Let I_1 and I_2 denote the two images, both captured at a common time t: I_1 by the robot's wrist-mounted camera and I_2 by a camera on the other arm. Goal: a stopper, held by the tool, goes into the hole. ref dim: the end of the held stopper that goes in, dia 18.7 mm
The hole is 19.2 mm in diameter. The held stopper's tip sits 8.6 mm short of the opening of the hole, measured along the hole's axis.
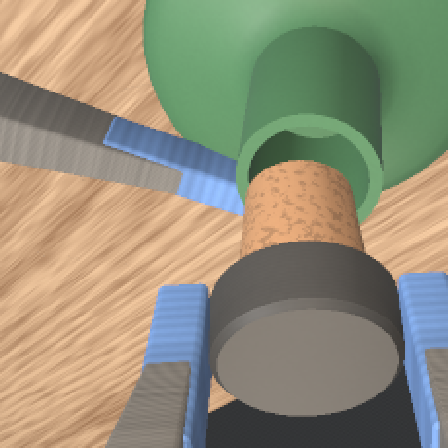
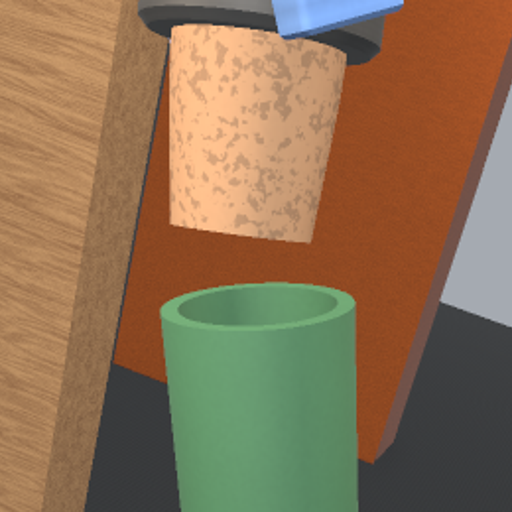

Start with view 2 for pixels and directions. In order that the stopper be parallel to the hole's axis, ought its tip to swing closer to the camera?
No
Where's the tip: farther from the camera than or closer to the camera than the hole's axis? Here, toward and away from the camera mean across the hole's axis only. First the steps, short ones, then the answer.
View 2: tip at [240, 233], hole at [257, 305]
View 1: tip at [299, 199], hole at [309, 180]
Let g be the gap along the axis, d the offset away from view 2's camera, and s the offset to the right in view 2
s ≈ -1.5 mm
In view 2 it looks 8.0 mm out along the axis: 0.97 g + 0.23 d = 8.0
In view 1 it looks -1.2 mm across the axis (right is positive): 0.96 d - 0.26 s = -1.2
Solving: g = 8.6 mm, d = -1.7 mm
So: Closer
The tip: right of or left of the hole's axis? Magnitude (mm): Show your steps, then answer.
Tip at [240, 233], hole at [257, 305]
Gap along the axis ≈ 8.6 mm
Pushed straight in, it lands at [245, 309]
Its miss has a component of 12.2 px left
Scale that way ≈ 8.41 px/mm
Offset = 12.2 / 8.41 = 1.5 mm
So: Left, 1.5 mm
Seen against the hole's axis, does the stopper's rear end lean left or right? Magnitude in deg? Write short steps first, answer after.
Tip at [240, 233]
20 mm back along its center line: [260, 38]
If it were straight, that would be at [228, 35]
The difference has a component of 31.9 px right
At about 9.4 px/mm, that's 31.9 / 9.4 = 3.4 mm
Its rear end leans asin(3.4 / 20) = 10° that way, so its tip points left
So: Right, 10°
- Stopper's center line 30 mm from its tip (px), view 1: [308, 360]
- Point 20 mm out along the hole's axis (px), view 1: [303, 255]
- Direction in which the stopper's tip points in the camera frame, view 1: [-0.07, -0.80, 0.59]
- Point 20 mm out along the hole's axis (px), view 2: [247, 122]
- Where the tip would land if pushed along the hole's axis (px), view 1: [301, 169]
